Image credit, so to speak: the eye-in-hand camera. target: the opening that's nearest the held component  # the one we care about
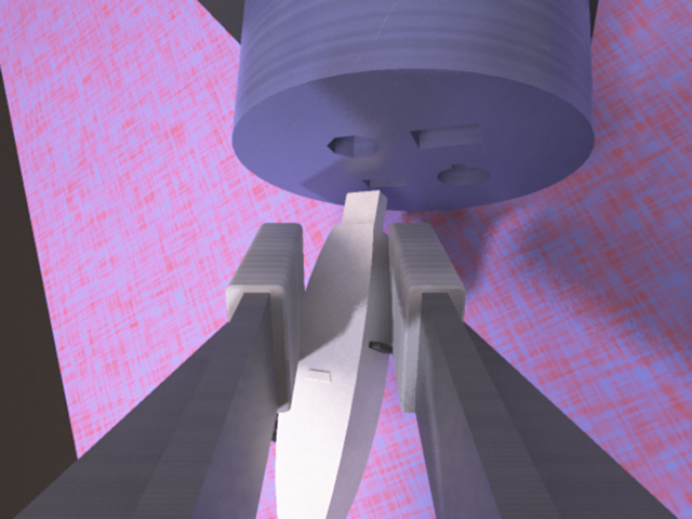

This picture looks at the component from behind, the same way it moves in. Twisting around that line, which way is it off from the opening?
Counterclockwise.
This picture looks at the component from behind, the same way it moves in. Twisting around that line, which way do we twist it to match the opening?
Clockwise.
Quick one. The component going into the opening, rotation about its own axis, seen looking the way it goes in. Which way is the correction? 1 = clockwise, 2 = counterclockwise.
1
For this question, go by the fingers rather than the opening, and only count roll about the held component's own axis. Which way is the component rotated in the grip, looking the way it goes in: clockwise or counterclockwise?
counterclockwise
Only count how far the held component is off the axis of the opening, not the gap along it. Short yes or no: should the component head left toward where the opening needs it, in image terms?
No
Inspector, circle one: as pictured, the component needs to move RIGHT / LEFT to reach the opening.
Right
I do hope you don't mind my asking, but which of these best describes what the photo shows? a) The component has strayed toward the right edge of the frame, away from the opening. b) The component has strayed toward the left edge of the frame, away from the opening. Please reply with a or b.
b
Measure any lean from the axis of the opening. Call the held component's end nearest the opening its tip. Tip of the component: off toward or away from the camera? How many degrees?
Away, 7°
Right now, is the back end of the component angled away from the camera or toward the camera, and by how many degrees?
Toward the camera, 7 degrees
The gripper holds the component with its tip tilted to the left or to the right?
The tip is tilted to the right.
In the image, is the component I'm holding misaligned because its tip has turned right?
Yes
